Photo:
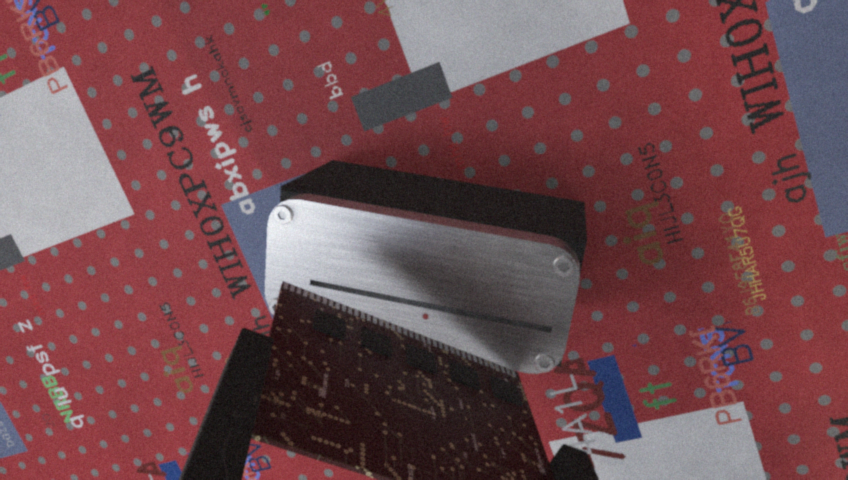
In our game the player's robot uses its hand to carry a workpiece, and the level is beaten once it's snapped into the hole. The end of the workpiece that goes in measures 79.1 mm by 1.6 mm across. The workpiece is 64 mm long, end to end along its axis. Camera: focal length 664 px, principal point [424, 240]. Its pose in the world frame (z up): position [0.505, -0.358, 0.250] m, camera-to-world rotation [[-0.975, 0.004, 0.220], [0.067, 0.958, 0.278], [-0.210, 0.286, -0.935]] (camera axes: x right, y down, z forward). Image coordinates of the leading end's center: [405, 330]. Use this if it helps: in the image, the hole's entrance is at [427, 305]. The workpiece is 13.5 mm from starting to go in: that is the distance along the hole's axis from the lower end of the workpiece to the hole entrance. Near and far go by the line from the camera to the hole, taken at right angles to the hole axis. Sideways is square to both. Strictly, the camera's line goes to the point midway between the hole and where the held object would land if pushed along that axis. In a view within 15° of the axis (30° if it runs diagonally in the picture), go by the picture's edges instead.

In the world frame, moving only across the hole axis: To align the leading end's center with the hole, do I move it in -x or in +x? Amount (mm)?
4.2 mm -x
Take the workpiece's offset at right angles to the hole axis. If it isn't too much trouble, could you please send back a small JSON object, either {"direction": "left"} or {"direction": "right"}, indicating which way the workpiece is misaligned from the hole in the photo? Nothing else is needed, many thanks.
{"direction": "left"}
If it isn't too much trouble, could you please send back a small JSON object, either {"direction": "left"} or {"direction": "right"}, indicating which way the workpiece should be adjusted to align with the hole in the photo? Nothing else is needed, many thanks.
{"direction": "right"}
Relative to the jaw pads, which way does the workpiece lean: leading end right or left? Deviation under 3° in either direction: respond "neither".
neither
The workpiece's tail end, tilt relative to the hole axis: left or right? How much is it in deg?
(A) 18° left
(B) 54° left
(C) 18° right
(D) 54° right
C
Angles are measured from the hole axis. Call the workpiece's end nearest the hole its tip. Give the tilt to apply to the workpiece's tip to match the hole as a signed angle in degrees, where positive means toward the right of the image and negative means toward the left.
+18°
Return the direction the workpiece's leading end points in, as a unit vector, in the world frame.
[0.27, -0.15, -0.95]
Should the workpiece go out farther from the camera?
No
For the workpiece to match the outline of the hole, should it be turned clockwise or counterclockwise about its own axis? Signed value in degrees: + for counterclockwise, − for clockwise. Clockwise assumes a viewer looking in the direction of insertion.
20
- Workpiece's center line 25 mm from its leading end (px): [409, 380]
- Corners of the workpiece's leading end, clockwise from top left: [288, 282], [512, 369], [510, 373], [286, 287]
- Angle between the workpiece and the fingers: 0°
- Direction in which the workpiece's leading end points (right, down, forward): [-0.08, -0.42, 0.91]
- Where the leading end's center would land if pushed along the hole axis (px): [414, 313]
